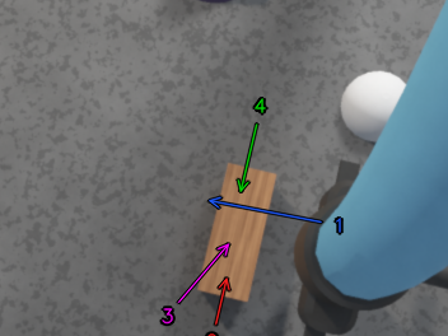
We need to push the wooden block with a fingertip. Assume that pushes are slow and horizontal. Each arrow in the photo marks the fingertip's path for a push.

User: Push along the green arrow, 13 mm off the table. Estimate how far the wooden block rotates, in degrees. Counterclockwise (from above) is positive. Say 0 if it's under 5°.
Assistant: 0
